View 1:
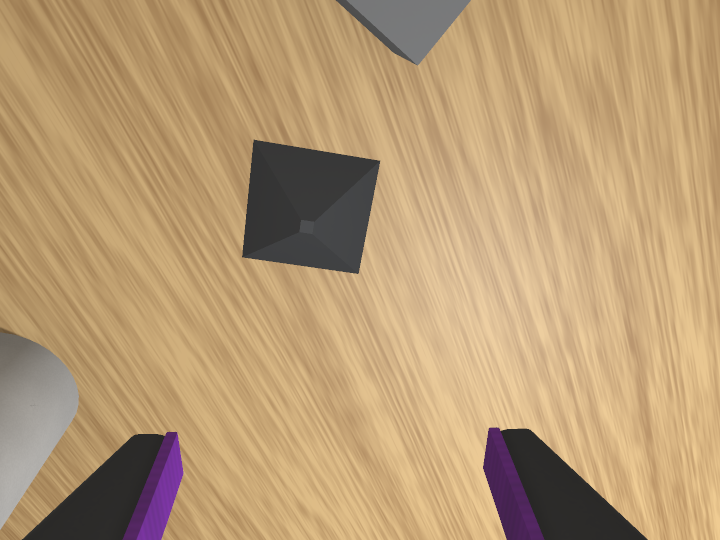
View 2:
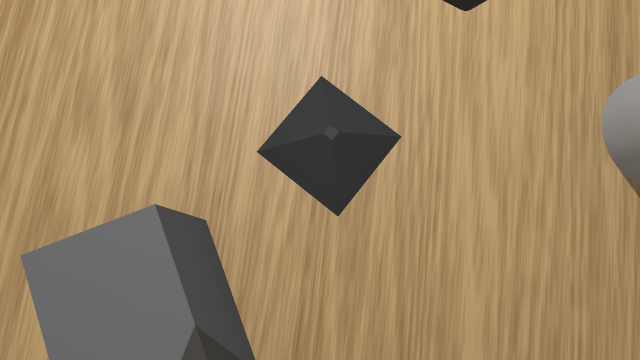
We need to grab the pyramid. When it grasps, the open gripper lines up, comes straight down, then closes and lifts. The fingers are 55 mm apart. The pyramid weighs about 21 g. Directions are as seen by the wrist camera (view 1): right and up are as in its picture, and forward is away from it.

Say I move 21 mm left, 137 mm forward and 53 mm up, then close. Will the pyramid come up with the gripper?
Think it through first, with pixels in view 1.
Open fingertips: (236, 221) and (364, 221)
Their height above the table: 11 mm
Way in: clear.
The fingers overlap it by 11 mm from their tips.
They meet a corner or a slope.
That's too steep for friction to hold.
Answer: No.

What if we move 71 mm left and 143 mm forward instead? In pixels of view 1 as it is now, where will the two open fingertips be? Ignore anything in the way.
(124, 344) and (250, 343)

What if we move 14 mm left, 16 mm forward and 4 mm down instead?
(137, 445) and (399, 441)

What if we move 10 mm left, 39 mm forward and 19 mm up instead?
(194, 324) and (412, 323)

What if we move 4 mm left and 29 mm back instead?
(79, 526) and (507, 517)
